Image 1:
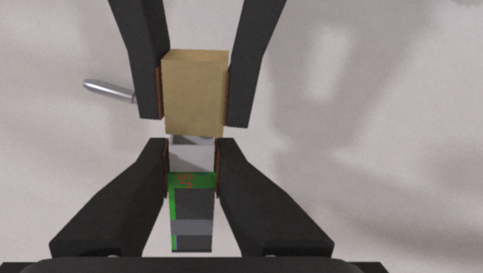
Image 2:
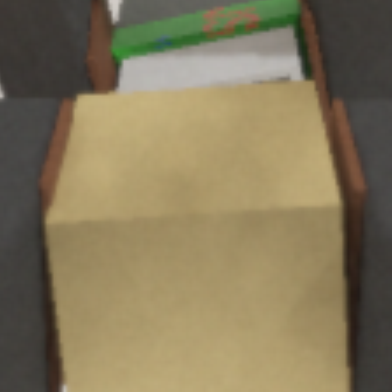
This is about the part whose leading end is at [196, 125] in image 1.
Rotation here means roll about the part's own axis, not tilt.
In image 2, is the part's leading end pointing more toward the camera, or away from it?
away
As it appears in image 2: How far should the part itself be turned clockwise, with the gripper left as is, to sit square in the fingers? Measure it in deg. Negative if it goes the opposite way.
4
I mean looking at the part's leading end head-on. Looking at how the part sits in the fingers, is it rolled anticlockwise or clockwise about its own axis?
clockwise
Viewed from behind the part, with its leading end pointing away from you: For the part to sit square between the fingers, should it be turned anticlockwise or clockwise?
clockwise
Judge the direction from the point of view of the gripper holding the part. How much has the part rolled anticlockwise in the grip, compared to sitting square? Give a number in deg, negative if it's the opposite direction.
4
